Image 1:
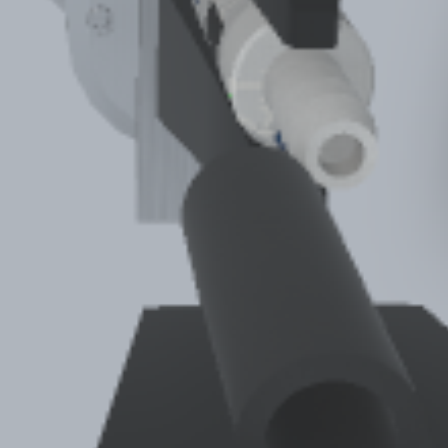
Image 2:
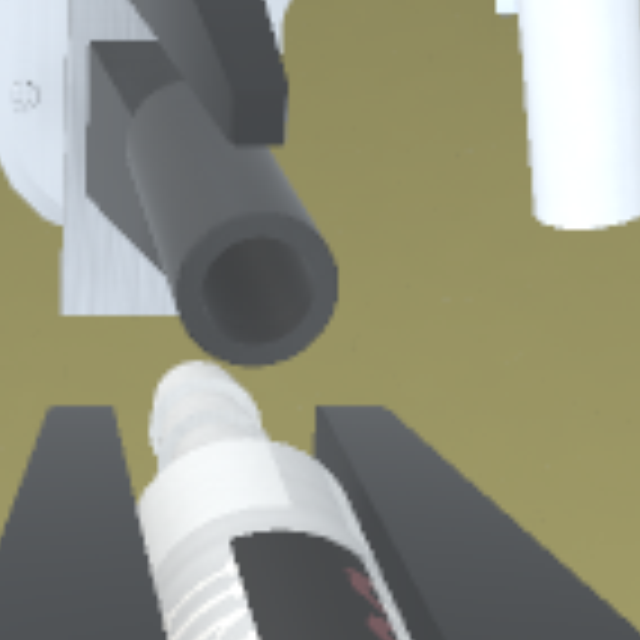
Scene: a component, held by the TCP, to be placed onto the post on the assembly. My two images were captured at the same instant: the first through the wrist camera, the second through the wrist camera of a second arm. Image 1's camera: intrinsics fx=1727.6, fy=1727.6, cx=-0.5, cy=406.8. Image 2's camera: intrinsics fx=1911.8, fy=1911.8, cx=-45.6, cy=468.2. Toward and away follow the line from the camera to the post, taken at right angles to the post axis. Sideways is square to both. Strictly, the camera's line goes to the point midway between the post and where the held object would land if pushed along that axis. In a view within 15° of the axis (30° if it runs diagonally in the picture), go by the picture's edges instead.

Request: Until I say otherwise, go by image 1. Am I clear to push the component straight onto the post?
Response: Not yet. Move the component 10.5 mm right and 0.7 mm toward the camera. Then guide it straight on.
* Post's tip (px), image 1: (341, 155)
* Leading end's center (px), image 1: (251, 213)
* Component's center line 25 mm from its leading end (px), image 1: (282, 304)
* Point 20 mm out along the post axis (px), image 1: (376, 220)
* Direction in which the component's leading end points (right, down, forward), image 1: [0.02, -0.42, 0.91]
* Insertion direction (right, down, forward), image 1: [0.02, -0.42, 0.91]
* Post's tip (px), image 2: (195, 400)
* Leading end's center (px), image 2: (257, 291)
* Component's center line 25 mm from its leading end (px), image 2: (220, 211)
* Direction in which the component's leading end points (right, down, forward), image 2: [0.00, 0.40, -0.92]
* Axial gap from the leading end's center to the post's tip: 2.4 mm
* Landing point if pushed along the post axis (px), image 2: (261, 300)
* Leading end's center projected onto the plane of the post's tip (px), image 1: (248, 205)
